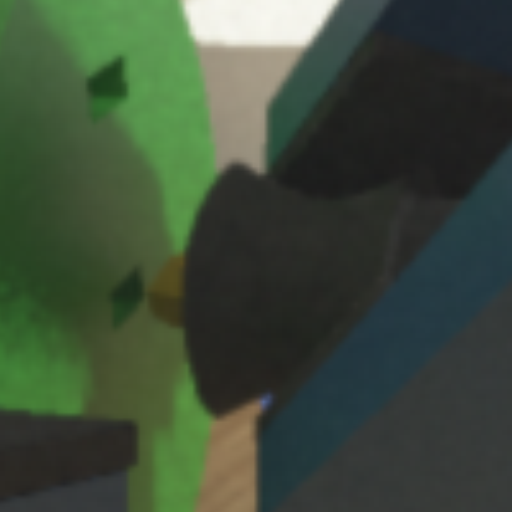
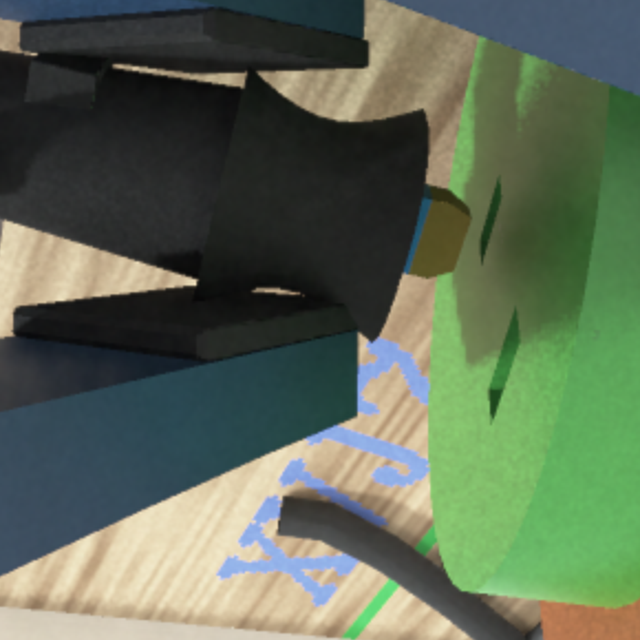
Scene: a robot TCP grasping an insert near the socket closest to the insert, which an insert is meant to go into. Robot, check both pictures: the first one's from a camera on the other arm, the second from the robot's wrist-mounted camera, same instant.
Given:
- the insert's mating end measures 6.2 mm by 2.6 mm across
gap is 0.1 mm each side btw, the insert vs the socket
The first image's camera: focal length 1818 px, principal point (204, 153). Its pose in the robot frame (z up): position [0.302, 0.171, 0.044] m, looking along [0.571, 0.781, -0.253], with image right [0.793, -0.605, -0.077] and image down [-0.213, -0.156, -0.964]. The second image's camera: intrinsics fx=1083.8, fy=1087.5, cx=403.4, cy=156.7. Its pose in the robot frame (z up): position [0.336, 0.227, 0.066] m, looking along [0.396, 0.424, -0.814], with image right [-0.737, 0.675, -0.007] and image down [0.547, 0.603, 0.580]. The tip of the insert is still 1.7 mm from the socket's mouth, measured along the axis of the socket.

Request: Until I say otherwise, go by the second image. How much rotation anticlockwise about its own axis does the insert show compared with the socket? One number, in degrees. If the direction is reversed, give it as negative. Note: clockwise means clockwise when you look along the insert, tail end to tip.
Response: 13
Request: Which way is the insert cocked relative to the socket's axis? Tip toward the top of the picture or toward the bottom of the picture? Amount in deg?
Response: 5 deg down
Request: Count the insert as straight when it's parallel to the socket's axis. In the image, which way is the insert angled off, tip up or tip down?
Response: Tip down
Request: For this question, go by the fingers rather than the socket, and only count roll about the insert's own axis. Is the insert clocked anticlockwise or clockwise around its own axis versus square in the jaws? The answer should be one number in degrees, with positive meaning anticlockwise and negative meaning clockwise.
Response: -24
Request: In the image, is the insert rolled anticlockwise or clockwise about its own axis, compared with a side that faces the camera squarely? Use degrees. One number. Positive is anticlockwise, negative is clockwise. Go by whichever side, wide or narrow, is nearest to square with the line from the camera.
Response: -25
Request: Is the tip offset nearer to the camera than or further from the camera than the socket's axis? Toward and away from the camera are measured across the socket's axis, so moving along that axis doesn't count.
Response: further
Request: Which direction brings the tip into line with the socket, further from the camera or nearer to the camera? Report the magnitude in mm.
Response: 1 mm nearer
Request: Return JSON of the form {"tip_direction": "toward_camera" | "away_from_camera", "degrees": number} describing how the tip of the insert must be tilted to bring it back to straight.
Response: {"tip_direction": "toward_camera", "degrees": 4}
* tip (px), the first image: (160, 285)
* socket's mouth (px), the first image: (127, 297)
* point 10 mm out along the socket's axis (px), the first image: (273, 299)
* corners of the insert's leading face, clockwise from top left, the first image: (169, 256), (174, 279), (150, 314), (146, 291)
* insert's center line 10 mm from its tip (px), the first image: (301, 293)
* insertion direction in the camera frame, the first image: [-0.96, 0.00, 0.28]
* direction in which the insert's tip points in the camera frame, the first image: [-0.93, -0.02, 0.37]
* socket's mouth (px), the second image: (490, 220)
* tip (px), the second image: (461, 239)
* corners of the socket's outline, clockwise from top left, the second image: (499, 173), (501, 197), (481, 266), (479, 241)
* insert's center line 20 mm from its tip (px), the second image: (190, 176)
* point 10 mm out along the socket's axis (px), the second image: (353, 200)
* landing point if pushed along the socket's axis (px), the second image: (484, 242)
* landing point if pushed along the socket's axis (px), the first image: (136, 285)
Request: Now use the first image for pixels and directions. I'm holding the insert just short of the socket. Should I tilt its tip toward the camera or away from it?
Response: Toward the camera.
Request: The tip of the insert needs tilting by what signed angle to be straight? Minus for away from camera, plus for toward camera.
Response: +5°
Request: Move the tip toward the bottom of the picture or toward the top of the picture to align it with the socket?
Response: down
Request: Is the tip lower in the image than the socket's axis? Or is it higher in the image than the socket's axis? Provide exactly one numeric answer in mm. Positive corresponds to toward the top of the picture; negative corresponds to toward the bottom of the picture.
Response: 1
